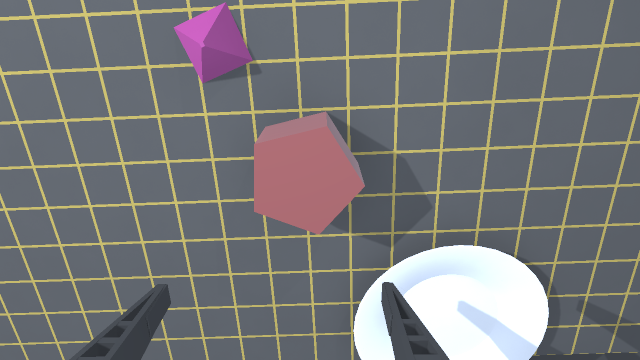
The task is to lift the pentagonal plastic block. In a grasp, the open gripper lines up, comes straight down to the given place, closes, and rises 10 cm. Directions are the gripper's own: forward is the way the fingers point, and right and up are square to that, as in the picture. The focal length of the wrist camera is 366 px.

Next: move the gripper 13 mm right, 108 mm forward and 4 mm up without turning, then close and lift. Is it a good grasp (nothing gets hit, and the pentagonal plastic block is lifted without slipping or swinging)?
Yes.

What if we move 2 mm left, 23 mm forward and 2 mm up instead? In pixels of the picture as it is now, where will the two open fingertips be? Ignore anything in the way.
[185, 254] and [369, 253]

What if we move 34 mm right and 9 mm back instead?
[255, 309] and [482, 307]
